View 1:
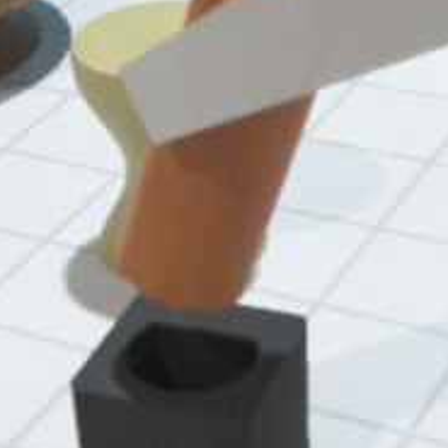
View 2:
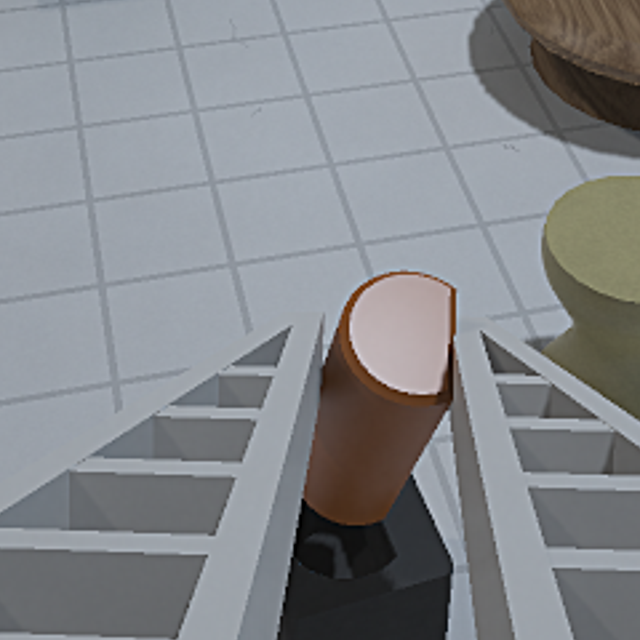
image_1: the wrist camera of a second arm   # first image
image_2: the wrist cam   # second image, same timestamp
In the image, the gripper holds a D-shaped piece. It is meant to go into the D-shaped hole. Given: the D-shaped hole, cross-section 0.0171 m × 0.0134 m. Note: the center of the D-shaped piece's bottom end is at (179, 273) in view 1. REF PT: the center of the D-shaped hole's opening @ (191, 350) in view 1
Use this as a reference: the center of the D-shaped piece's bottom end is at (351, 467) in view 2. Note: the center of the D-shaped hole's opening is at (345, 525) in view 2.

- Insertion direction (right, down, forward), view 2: [0.00, 0.75, 0.66]
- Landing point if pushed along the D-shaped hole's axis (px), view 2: (351, 514)
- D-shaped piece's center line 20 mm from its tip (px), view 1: (224, 138)
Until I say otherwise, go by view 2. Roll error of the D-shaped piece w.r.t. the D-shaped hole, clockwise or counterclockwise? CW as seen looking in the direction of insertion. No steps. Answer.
Clockwise
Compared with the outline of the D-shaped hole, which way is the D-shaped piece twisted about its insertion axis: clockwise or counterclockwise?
It's twisted clockwise.
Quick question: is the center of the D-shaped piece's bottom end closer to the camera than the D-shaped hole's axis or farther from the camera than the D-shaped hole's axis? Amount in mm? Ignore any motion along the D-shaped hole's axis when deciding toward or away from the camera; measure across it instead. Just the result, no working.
Farther, 1.8 mm
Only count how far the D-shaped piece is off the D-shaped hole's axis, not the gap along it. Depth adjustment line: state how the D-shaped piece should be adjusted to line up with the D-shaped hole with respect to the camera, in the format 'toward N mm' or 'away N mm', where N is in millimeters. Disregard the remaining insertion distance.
toward 1.8 mm
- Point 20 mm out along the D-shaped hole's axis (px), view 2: (345, 433)
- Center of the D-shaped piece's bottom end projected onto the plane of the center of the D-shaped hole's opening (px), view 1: (184, 342)
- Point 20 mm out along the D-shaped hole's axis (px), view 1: (181, 214)
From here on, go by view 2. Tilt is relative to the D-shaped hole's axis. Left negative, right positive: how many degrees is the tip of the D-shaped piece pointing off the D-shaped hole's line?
-10°
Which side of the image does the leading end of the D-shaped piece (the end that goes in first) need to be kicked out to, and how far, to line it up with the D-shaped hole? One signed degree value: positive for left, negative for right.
-10°
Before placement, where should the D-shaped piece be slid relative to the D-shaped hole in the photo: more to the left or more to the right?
It should be slid more to the left.
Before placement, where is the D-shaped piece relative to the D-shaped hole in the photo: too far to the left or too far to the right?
It's too far to the right.
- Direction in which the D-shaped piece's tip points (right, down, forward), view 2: [-0.17, 0.53, 0.83]
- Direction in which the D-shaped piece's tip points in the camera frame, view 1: [-0.28, 0.75, 0.60]
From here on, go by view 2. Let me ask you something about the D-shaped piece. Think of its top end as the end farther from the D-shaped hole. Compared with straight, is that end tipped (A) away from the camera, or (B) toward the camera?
B
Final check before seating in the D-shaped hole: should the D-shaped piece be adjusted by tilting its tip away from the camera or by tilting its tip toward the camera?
It should be adjusted by tilting its tip 16° toward the camera.
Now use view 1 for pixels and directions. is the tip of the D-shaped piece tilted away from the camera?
yes
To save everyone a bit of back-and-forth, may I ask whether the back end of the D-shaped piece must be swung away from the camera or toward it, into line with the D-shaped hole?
Away
